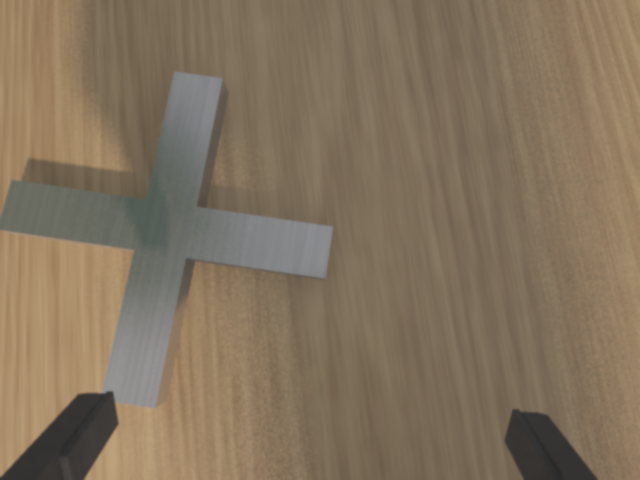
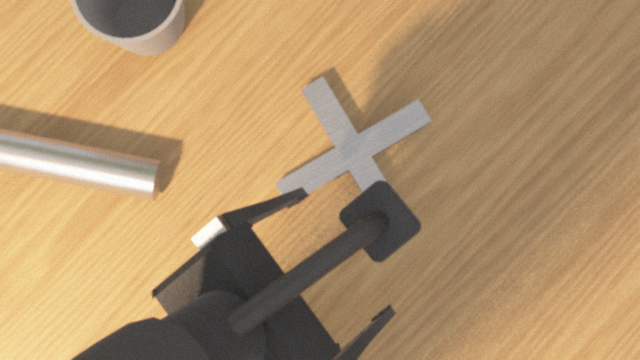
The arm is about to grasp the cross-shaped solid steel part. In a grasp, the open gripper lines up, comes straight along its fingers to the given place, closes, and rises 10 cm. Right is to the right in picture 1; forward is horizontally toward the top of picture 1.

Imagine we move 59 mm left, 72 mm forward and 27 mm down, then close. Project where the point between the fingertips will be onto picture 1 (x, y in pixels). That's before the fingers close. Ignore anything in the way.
(140, 169)

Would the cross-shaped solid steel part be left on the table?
Yes.
